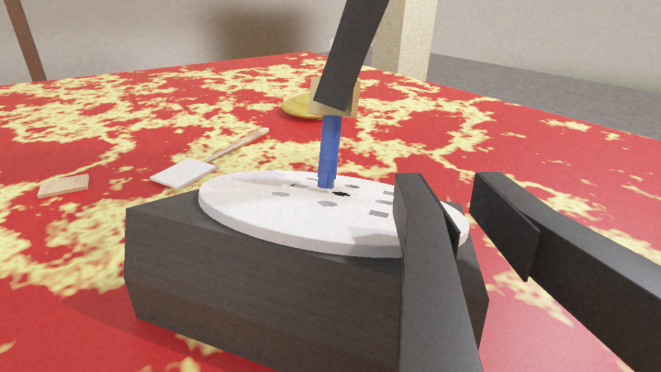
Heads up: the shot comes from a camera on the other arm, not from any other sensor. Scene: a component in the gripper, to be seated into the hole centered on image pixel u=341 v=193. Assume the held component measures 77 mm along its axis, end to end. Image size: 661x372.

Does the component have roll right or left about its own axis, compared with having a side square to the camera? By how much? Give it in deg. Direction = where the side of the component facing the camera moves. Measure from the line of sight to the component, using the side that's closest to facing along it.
Hard to tell from this view: somewhere between 24° left and 7° right. I'd look again from closer, or from another side.

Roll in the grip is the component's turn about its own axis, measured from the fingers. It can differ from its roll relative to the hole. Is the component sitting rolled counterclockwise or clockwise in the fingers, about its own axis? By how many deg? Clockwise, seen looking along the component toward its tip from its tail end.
Unclear from this view: probably between 30° clockwise and 1° counterclockwise. I'd look again from closer, or from another side.

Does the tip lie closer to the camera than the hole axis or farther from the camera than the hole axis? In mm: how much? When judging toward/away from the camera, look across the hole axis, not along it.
Unclear from this view: probably between 5.0 mm closer and 5.0 mm farther. A closer look or another angle would help.

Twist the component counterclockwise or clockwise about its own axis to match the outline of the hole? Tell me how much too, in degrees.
Unclear from this view: probably between 3° clockwise and 28° counterclockwise. A closer look or another angle would help.

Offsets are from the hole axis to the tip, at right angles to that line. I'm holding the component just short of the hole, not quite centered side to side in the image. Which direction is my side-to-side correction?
Rightward.

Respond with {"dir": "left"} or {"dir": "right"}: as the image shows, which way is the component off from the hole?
{"dir": "left"}

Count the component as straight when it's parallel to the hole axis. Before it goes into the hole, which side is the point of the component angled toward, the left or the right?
It's angled toward the right.

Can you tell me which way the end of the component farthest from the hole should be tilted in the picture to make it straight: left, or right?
Right
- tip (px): [325, 187]
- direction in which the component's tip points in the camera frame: [-0.10, 0.99, 0.09]
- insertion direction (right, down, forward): [-0.11, 0.98, 0.17]
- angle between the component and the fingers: 16°
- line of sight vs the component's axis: 83°
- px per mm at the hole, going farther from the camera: 0.4
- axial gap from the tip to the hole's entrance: 2.4 mm
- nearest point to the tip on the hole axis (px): [341, 189]
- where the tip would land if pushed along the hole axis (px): [324, 192]
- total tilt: 5°
